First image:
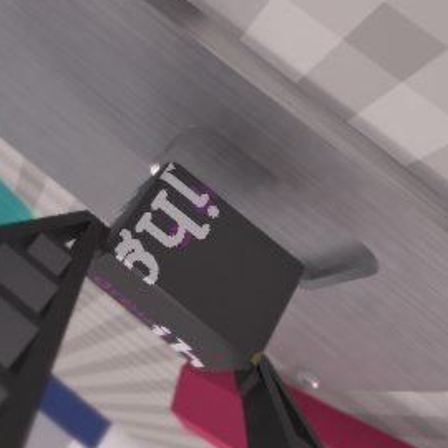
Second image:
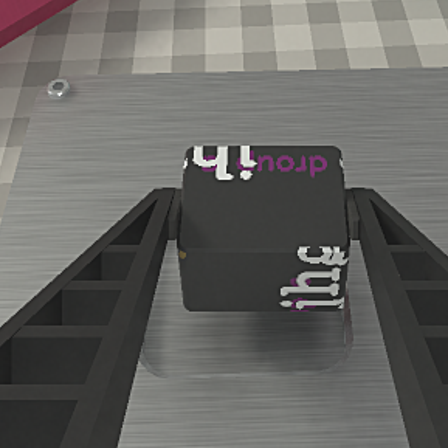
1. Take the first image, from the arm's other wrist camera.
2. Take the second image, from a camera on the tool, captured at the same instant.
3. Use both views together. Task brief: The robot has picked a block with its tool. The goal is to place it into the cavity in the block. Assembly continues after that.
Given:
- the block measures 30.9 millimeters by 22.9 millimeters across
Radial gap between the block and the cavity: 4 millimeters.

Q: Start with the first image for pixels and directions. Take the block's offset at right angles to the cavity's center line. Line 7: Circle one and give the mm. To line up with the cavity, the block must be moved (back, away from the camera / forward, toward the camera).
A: Forward, toward the camera, 2.7 mm
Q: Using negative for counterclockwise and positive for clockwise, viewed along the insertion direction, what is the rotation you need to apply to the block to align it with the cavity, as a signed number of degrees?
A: -2°
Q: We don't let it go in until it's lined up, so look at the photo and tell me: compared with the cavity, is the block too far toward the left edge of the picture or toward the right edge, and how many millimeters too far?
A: Toward the left edge, 4.7 mm
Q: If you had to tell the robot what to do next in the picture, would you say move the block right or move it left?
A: I'd say move it right.
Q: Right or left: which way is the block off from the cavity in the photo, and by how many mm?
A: Left, 4.7 mm
